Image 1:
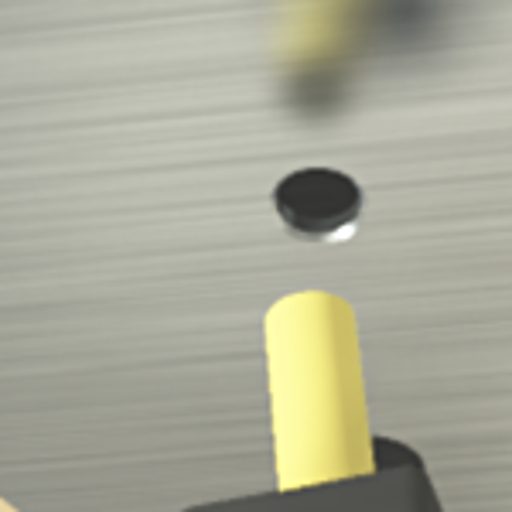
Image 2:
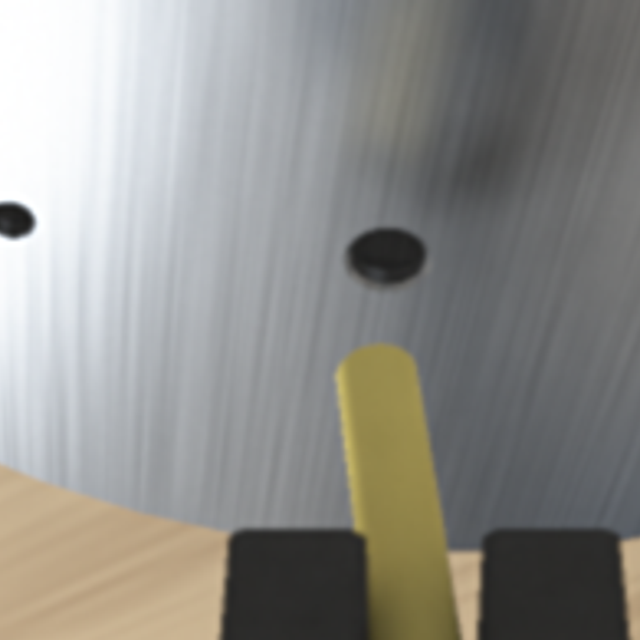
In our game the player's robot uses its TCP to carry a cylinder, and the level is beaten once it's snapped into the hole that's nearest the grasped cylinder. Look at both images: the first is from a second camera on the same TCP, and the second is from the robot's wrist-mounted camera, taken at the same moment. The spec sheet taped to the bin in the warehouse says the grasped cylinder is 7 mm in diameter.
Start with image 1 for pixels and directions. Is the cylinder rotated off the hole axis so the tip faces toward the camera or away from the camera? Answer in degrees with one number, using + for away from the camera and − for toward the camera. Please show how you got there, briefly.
Tip at (310, 321)
10 mm back along its center line: (321, 423)
If it were straight, that would be at (309, 415)
The difference has a component of 8.2 px away from the camera
At about 8.87 px/mm, that's 8.2 / 8.87 = 0.9 mm
Its tail end leans asin(0.9 / 10) = 5° that way, so its tip points toward the camera
Final answer: -5
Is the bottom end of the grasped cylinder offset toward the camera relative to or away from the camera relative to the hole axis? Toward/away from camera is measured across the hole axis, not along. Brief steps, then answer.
Image 1: tip at (310, 321), hole at (318, 205)
Image 2: tip at (376, 373), hole at (387, 260)
Let g be the gap along the axis, d the offset away from image 1's camera, and s the offset to the right in image 1
s ≈ -0.5 mm
In image 1 it looks 9.0 mm out along the axis: 0.66 g + 0.75 d = 9.0
In image 2 it looks -0.8 mm across the axis (right is positive): 0.96 d + 0.28 s = -0.8
Solving: g = 14.4 mm, d = -0.7 mm
Final answer: Toward
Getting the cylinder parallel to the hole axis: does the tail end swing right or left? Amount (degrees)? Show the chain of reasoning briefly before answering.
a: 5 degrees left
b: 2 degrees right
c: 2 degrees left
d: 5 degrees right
Tip at (310, 321)
10 mm back along its center line: (321, 423)
If it were straight, that would be at (309, 415)
The difference has a component of 12.3 px right
At about 13.26 px/mm, that's 12.3 / 13.26 = 0.9 mm
Its tail end leans asin(0.9 / 10) = 5° that way, so its tip points left
Final answer: a
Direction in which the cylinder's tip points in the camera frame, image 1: [-0.09, -0.84, 0.54]
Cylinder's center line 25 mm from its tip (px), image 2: (409, 594)
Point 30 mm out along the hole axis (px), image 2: (383, 510)
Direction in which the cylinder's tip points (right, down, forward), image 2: [-0.12, -0.74, 0.66]
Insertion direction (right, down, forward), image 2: [0.00, -0.79, 0.62]
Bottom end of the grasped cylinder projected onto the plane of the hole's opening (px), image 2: (379, 262)
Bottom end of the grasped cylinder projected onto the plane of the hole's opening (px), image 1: (312, 199)
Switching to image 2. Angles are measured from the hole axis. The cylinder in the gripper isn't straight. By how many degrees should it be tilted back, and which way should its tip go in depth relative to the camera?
4°, tip toward the camera
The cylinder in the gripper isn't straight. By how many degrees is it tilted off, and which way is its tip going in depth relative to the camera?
4°, tip away from the camera
